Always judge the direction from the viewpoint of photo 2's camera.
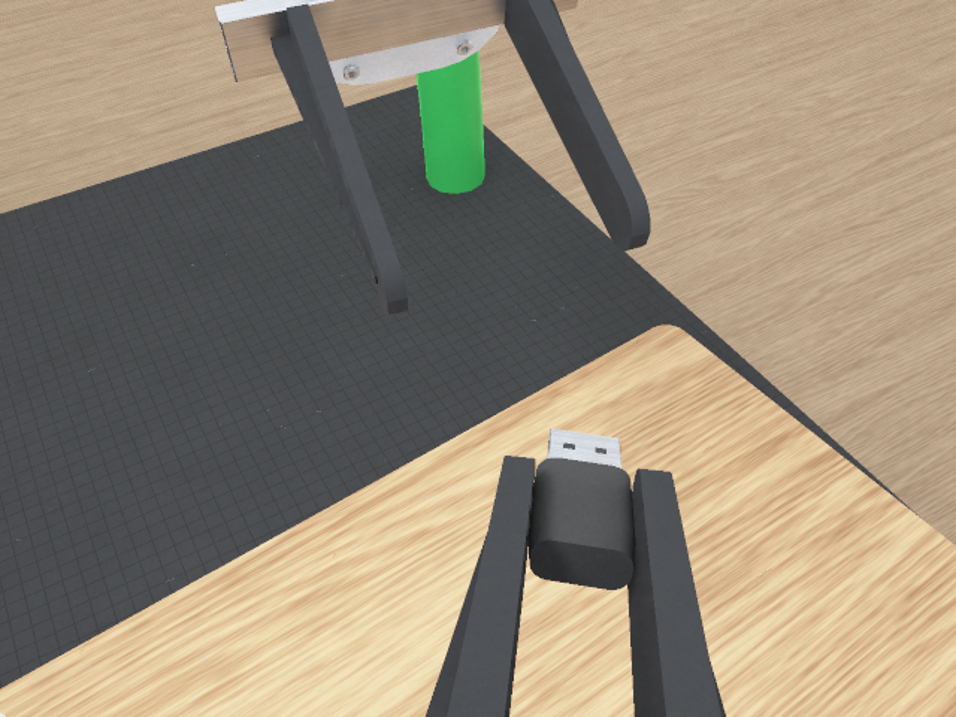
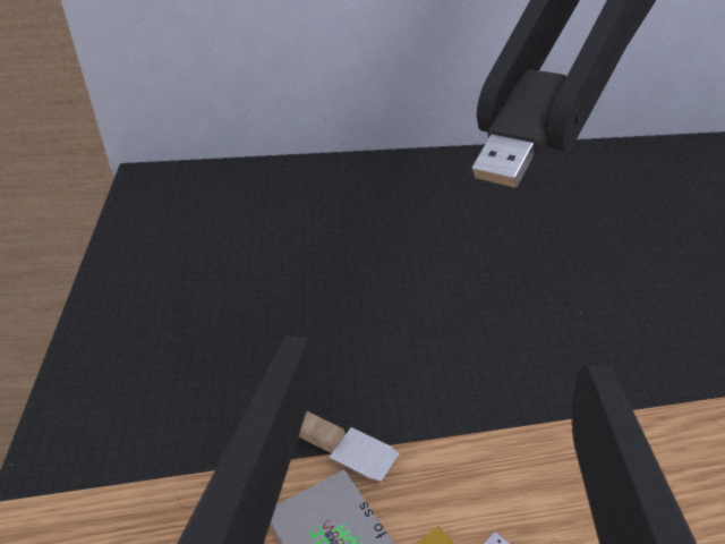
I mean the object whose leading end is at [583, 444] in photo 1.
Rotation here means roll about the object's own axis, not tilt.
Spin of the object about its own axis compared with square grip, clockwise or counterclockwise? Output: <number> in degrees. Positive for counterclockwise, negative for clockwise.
3
